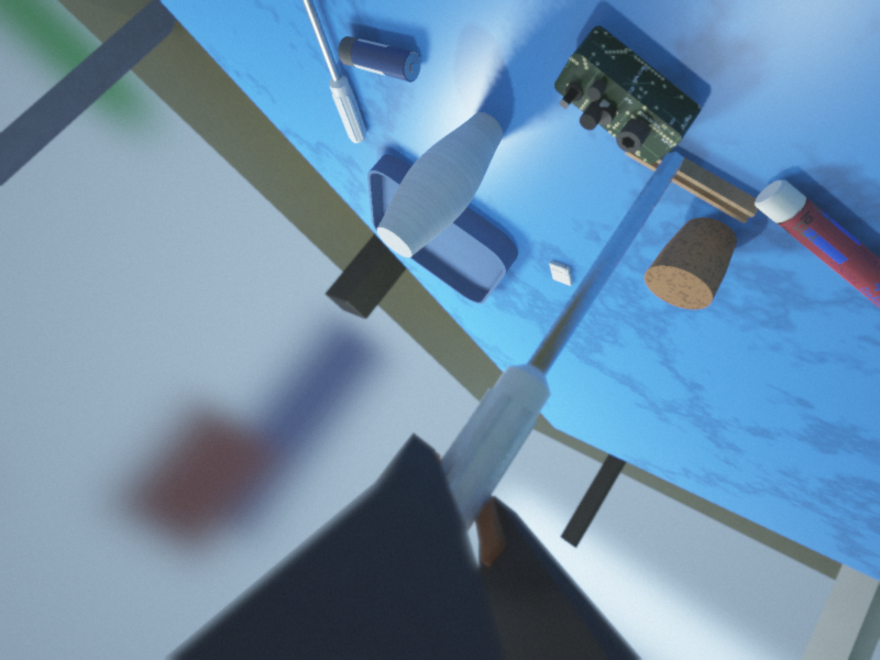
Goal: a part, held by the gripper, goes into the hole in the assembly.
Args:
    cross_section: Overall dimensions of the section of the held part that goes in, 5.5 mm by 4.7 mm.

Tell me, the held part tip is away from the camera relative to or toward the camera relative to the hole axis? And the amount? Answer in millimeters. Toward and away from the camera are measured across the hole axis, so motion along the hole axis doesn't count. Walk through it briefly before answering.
Leading end at [674, 158], hole at [628, 142]
Gap along the axis ≈ 32.2 mm
Pushed straight in, it lands at [725, 83]
Its miss has a component of 98.1 px toward the camera
Scale that way ≈ 2.51 px/mm
Offset = 98.1 / 2.51 = 39.1 mm
=> toward, 39.1 mm
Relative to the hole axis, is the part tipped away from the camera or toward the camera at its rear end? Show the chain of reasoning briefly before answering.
If it were straight, the part would be seen about 47° from end-on
It's seen about 45° from end-on
Its rear end leans 47 - 45 = 2° toward the camera, so its leading end points away from the camera
=> toward
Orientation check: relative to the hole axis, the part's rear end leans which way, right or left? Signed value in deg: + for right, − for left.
0
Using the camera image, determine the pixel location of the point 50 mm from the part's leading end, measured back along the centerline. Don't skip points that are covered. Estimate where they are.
[587, 291]
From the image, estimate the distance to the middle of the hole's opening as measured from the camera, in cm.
20.7 cm
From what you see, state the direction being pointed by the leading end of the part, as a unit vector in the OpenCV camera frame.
[0.58, -0.78, 0.25]
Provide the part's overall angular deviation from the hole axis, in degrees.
2°
